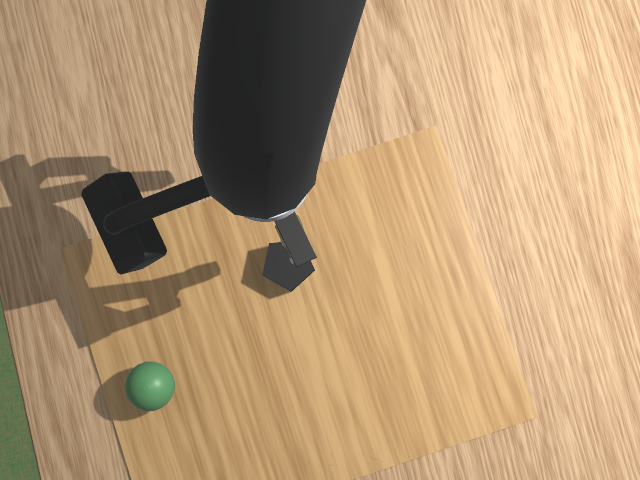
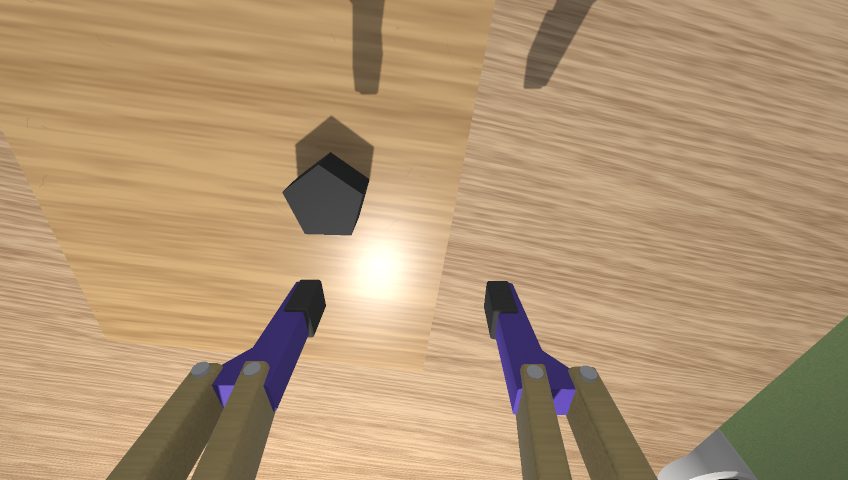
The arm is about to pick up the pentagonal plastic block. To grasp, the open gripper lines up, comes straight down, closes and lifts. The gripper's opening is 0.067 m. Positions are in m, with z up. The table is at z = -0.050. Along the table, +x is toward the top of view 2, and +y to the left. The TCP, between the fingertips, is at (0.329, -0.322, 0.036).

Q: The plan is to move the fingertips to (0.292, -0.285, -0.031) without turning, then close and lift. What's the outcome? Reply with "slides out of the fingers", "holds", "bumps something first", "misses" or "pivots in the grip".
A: misses

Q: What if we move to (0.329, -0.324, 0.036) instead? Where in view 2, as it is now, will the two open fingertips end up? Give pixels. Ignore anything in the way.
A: (329, 293) and (490, 294)

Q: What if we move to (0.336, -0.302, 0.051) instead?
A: (257, 305) and (438, 306)

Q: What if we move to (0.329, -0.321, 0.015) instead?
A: (335, 264) and (477, 265)

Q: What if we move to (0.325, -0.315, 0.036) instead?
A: (309, 301) and (467, 303)

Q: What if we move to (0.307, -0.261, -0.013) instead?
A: (250, 268) and (365, 269)

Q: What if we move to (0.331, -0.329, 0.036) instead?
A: (340, 290) and (502, 291)

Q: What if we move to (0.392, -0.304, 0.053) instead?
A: (209, 156) and (450, 157)
